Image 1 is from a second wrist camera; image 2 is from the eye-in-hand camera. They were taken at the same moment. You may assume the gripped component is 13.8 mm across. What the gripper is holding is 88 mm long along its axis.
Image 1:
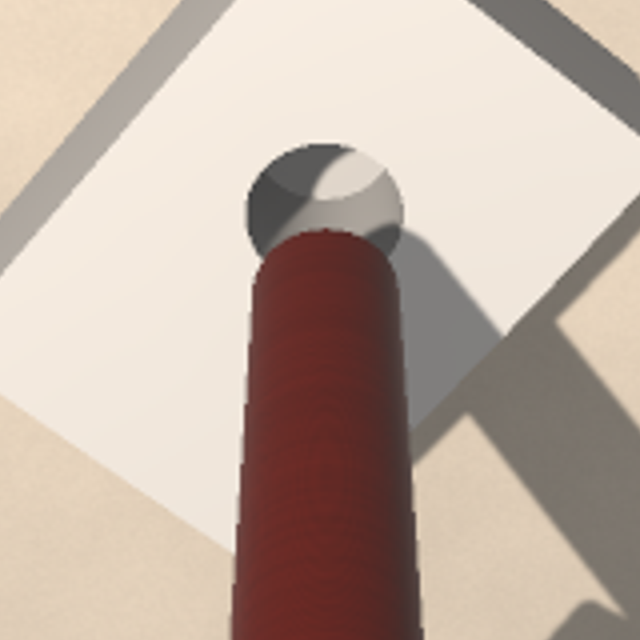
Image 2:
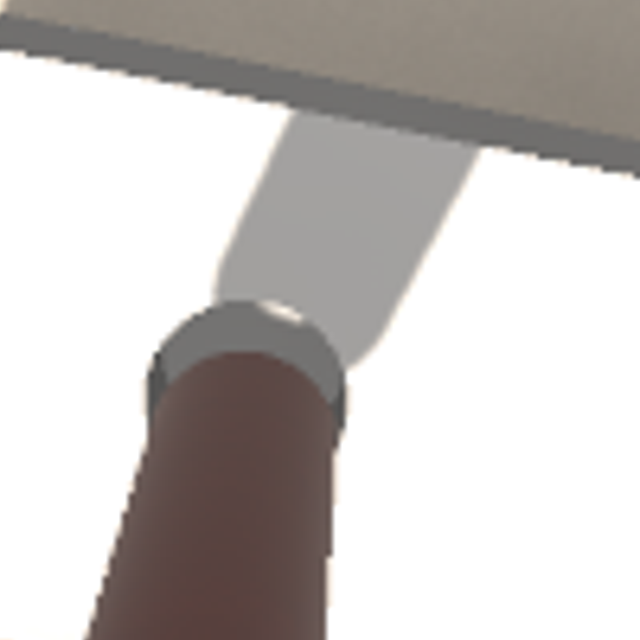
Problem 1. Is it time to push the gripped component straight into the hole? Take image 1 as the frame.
Yes. It's lined up and straight, so slide it straight in.
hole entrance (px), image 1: (324, 216)
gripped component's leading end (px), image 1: (325, 295)
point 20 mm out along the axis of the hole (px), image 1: (324, 307)
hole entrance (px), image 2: (245, 401)
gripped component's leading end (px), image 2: (243, 443)
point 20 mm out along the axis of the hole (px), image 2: (234, 460)
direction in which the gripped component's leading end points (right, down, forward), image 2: [0.11, -0.19, 0.98]
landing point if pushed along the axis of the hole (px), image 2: (251, 396)
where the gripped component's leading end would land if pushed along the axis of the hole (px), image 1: (325, 221)
